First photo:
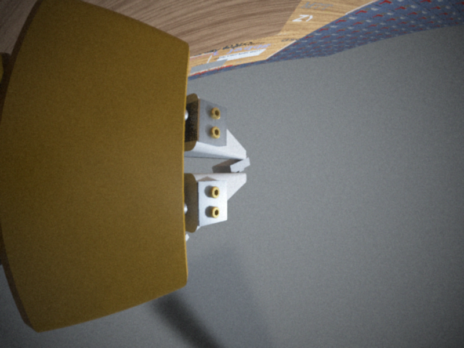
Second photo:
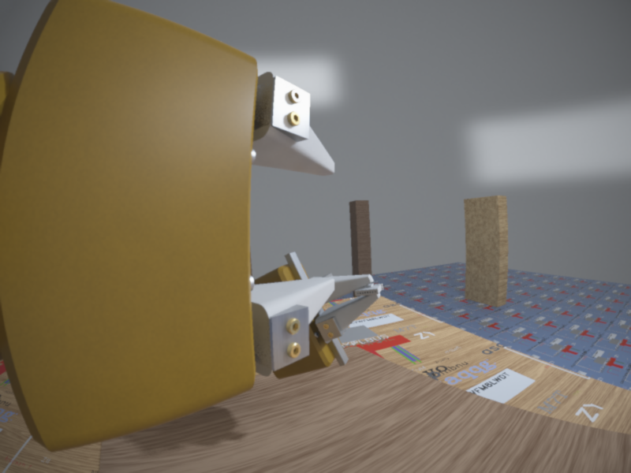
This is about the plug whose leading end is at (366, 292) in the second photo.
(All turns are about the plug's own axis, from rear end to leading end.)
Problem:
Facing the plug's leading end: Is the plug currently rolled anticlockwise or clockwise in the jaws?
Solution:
clockwise
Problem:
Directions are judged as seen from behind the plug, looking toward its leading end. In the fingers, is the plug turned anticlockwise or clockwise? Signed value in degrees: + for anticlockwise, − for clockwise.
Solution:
17
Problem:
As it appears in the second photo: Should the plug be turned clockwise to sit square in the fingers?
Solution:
no
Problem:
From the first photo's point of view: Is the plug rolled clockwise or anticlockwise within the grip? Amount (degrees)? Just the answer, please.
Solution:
17 degrees anticlockwise
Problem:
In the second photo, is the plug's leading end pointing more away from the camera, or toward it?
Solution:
toward
